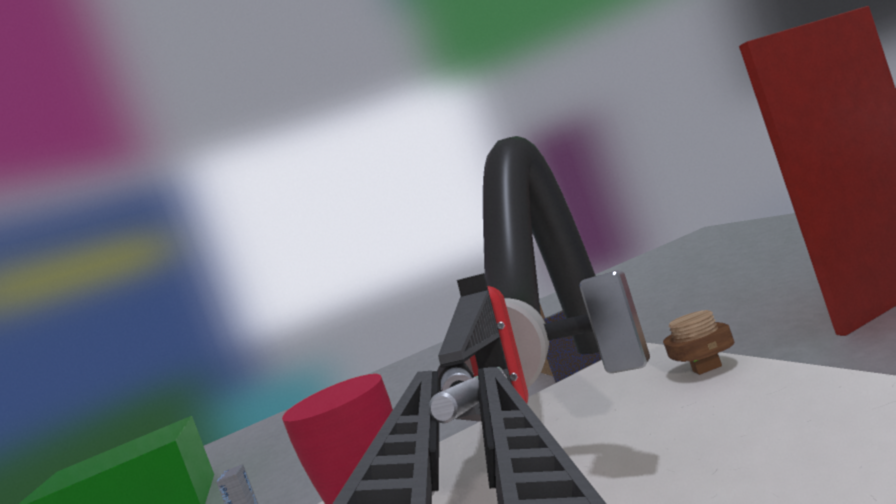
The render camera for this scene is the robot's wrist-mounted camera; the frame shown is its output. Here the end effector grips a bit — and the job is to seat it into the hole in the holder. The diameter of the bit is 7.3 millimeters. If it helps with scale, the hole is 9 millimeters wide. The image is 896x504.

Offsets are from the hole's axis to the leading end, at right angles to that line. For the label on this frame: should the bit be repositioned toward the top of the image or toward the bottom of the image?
Bottom
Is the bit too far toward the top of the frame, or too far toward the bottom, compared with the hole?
Too far toward the top
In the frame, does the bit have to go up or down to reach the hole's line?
It has to go down in the frame.
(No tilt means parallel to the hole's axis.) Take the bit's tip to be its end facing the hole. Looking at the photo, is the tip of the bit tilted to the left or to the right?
To the right.
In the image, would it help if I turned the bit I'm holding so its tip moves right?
No
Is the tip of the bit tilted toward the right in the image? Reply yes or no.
yes
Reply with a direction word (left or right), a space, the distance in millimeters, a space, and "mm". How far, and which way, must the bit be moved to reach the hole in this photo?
left 14.9 mm
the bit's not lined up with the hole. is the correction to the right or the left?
to the left
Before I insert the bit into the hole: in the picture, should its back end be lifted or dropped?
Dropped
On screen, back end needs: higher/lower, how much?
Lower, 2°
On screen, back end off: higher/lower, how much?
Higher, 2°
